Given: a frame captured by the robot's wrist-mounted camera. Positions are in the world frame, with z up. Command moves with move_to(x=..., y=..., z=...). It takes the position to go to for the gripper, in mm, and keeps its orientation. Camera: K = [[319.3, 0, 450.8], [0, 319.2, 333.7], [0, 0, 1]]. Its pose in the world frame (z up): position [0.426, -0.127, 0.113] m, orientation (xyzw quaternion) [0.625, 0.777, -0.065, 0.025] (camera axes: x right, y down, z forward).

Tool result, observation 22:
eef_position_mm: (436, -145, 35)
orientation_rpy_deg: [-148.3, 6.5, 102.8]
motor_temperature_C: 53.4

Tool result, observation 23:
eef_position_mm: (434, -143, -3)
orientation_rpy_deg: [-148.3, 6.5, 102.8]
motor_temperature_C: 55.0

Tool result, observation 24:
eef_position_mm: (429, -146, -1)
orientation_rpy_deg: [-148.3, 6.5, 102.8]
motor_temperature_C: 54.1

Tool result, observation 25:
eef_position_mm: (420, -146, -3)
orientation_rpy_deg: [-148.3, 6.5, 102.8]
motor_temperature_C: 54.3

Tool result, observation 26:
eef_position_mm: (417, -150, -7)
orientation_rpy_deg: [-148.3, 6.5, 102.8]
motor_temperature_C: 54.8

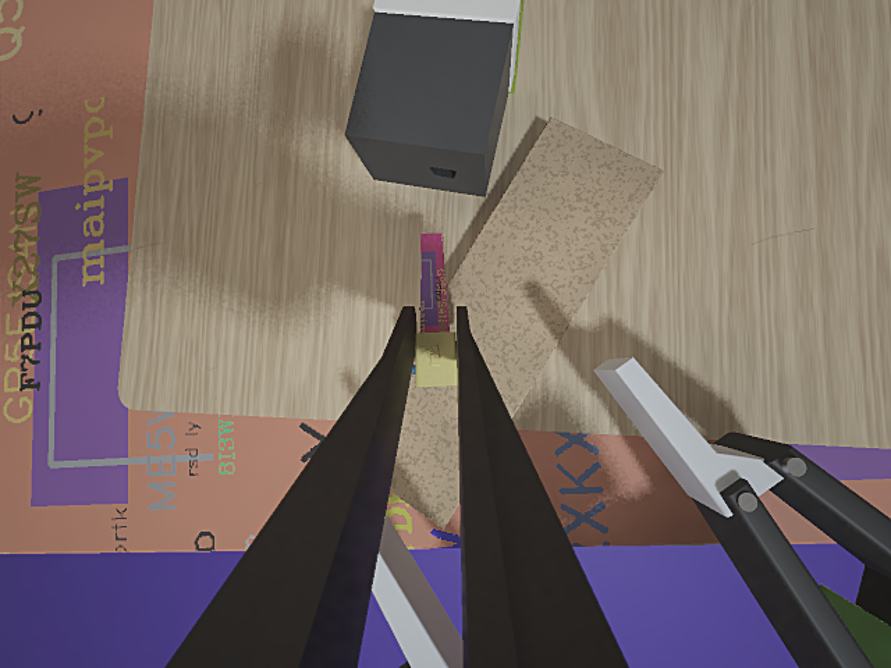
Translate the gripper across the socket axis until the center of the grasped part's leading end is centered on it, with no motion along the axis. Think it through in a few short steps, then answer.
Now at (417, -150, -7)
Move by (0, 0, 4)
x: 417 + 0 = 417
y: -150 + 0 = -150
z: -7 + 4 = -3
So: move_to(x=417, y=-150, z=-3)

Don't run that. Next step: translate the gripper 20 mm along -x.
move_to(x=397, y=-150, z=-7)

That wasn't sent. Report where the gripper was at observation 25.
(420, -146, -3)

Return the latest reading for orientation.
[-148.3, 6.5, 102.8]
